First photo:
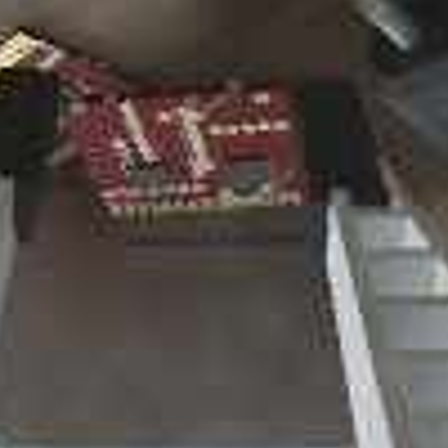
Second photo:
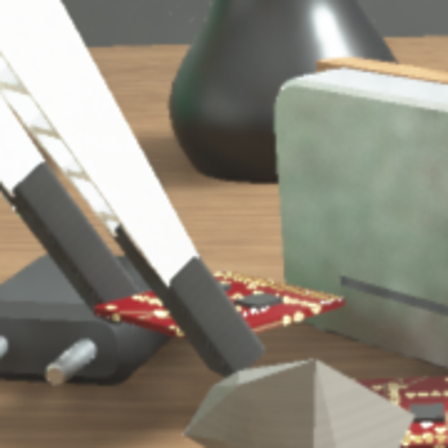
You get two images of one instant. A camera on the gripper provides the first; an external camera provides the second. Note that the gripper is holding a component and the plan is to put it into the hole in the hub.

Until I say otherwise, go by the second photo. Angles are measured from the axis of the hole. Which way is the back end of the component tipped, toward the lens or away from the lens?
Toward the lens
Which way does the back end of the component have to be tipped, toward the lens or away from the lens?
Away from the lens
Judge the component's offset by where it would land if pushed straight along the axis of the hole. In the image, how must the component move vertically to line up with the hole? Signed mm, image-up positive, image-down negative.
-7 mm
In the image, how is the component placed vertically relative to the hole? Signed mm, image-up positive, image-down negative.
+7 mm
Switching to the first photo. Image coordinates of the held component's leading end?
(210, 206)
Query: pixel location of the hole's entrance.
(214, 241)
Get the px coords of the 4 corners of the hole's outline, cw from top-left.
(125, 236), (303, 233), (304, 243), (124, 247)
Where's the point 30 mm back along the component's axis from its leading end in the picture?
(173, 111)
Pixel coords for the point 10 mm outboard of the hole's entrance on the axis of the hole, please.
(210, 214)
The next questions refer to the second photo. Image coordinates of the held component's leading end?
(285, 287)
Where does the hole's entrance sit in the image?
(393, 295)
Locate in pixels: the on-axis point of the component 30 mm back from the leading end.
(170, 320)
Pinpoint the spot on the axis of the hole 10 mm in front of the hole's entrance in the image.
(355, 306)
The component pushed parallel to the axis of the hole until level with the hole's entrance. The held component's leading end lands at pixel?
(387, 257)
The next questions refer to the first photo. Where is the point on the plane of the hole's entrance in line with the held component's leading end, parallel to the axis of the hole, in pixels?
(220, 278)
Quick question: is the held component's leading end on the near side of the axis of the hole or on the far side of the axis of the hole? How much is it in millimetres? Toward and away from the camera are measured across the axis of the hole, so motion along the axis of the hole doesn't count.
Near side, 8 mm
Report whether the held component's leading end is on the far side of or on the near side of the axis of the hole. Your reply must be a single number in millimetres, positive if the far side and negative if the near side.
-8
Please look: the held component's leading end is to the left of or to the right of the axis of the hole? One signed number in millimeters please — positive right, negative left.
0
